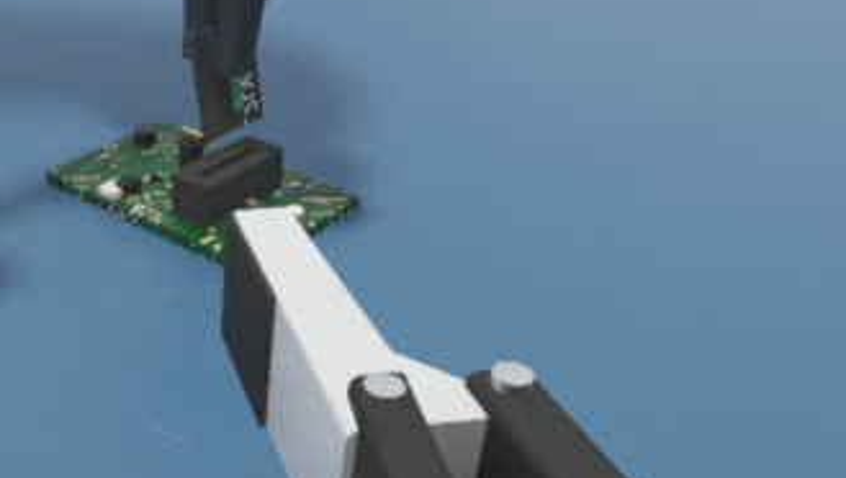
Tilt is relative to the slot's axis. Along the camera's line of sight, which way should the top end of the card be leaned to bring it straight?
Toward the camera
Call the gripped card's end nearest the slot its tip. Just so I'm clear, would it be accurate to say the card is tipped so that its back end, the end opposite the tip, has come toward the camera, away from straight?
No
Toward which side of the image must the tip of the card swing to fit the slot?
Left
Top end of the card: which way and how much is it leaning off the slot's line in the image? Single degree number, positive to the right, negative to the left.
-10°
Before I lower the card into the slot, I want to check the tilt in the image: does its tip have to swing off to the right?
No
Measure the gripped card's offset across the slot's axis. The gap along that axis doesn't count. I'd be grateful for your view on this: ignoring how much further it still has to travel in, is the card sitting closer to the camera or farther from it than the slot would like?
farther
